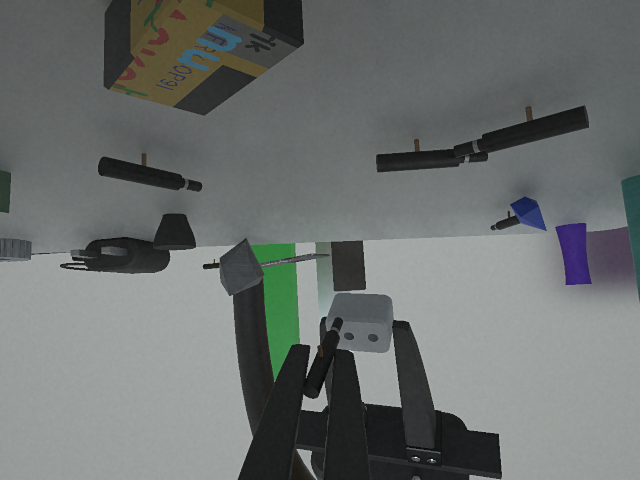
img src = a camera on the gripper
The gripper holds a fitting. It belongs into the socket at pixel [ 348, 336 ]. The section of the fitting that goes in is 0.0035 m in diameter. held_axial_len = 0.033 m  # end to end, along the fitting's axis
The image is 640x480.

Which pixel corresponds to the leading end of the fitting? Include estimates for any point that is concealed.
(338, 320)
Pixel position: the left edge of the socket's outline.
(343, 334)
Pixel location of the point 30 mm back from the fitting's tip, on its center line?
(313, 384)
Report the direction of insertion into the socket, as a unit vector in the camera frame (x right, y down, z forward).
[0.25, -0.51, 0.82]
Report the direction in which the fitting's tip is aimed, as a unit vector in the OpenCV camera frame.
[0.29, -0.50, 0.82]
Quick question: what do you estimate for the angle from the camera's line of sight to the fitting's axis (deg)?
44°
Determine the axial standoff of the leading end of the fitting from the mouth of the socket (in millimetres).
5.1 mm
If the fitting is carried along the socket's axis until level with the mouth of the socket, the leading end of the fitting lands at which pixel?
(341, 311)
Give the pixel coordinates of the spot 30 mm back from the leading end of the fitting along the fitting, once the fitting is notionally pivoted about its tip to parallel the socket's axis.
(317, 385)
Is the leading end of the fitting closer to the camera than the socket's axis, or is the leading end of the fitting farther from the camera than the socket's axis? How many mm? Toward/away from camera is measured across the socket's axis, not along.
Closer, 10.9 mm
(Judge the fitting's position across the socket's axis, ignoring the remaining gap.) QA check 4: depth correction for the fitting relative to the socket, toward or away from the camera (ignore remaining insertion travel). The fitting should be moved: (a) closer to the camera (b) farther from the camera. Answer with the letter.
b
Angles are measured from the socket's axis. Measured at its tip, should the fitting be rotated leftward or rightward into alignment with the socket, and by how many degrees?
Leftward, 3°
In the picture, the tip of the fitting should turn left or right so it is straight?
left
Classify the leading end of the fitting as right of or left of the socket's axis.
Left
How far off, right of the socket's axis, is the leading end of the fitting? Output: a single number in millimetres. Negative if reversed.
-5.3
